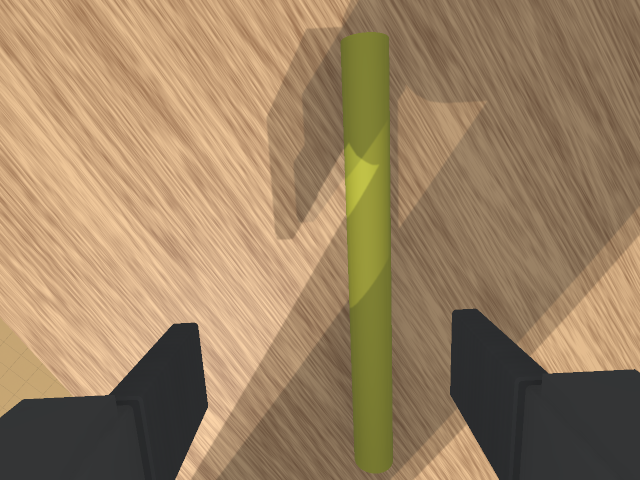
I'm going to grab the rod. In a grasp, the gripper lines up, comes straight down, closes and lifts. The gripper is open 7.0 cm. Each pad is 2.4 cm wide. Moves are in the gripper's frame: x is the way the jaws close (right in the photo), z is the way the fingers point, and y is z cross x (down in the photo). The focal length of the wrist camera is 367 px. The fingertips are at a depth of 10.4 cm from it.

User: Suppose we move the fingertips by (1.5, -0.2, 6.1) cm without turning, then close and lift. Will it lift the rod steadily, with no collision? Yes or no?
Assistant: Yes
